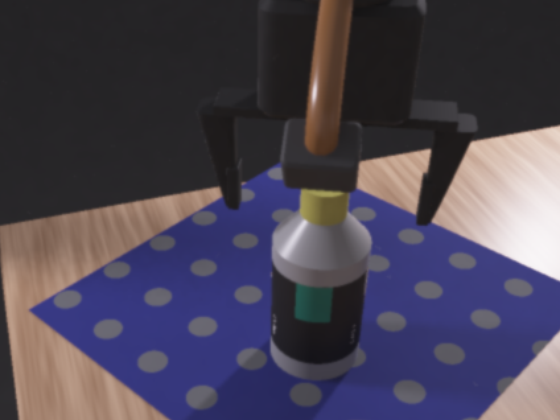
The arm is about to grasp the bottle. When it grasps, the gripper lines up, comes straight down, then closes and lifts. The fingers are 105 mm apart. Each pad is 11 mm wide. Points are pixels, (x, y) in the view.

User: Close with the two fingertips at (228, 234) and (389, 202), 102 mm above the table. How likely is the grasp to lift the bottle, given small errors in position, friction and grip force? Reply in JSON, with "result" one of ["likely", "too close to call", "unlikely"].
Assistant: {"result": "too close to call"}
